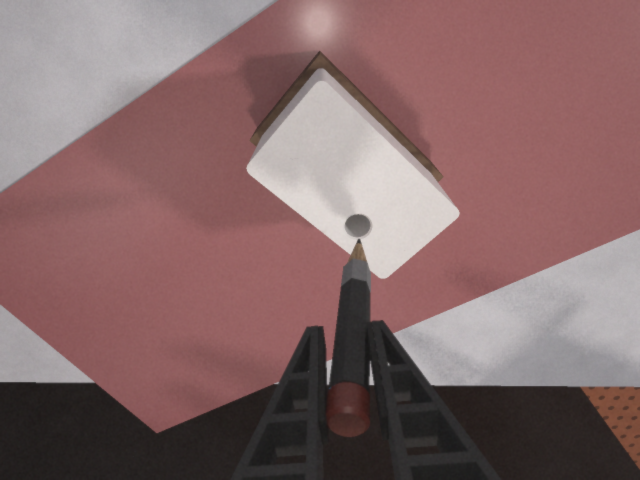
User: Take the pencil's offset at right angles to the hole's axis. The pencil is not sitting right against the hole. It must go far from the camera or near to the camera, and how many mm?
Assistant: Near to the camera, by 0.9 mm.
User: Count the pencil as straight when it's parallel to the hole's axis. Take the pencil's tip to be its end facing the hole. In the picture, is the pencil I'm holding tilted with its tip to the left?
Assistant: No
